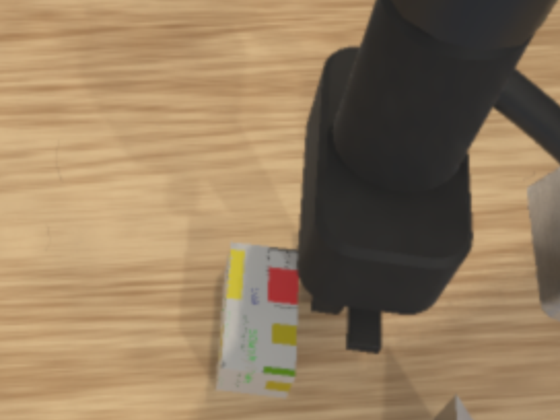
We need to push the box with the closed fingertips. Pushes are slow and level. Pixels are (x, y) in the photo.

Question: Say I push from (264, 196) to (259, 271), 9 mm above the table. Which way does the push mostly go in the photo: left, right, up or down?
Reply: down

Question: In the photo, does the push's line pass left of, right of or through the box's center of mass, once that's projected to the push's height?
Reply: Through it

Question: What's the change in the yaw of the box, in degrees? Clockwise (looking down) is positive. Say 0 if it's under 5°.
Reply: 0
